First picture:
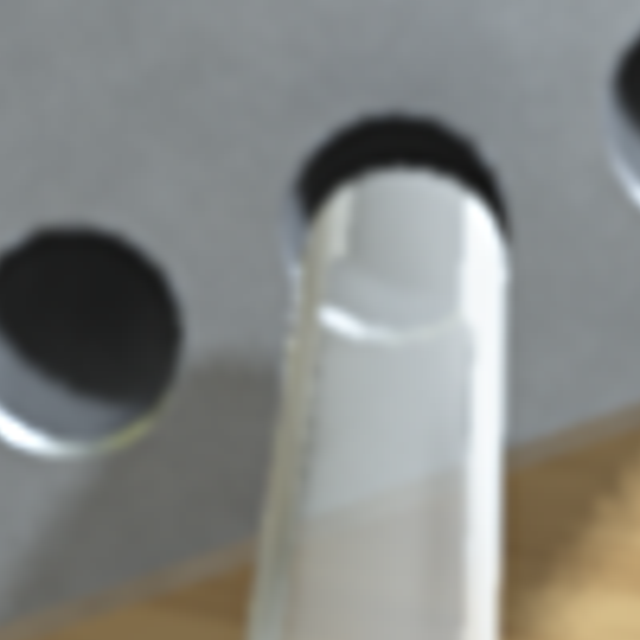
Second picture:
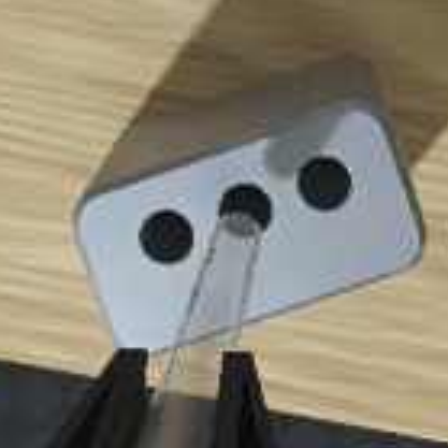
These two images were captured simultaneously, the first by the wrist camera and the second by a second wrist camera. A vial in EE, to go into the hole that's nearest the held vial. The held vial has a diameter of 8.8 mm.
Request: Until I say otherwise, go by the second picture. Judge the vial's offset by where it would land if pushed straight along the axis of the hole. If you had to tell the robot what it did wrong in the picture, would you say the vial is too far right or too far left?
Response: I'd say it's too far left.
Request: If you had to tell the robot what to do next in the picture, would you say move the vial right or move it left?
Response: I'd say move it right.
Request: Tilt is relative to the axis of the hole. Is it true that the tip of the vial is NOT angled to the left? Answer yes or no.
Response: yes
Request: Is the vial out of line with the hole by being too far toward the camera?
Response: No
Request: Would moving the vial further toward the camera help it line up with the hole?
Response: Yes
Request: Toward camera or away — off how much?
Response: 1.5 mm away from the camera.
